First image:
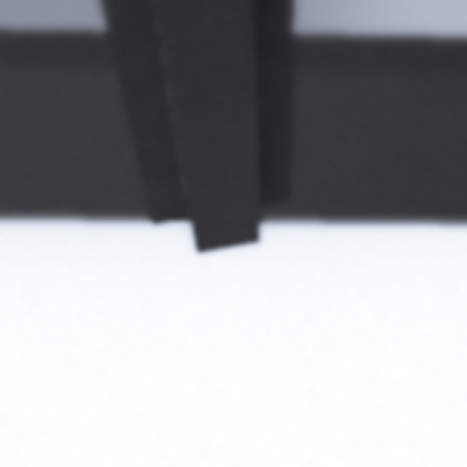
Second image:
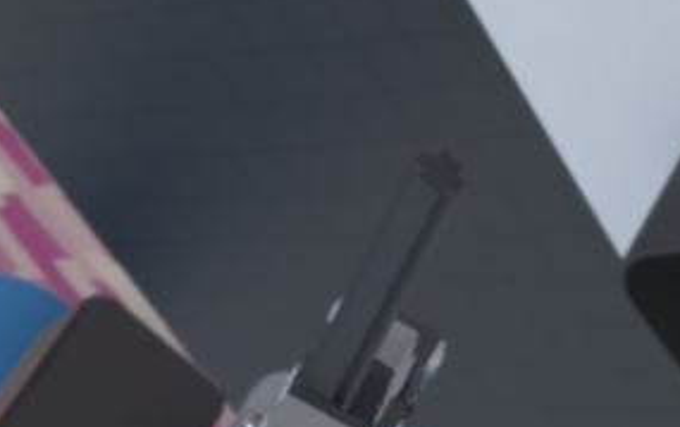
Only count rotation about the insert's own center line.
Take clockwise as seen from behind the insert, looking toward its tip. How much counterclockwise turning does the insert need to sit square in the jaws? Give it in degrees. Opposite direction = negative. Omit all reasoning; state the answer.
-9.9

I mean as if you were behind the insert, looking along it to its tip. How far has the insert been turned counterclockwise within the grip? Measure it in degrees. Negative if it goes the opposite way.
9.9

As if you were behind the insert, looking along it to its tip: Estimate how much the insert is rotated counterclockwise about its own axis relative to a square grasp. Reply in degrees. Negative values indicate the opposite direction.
9.9
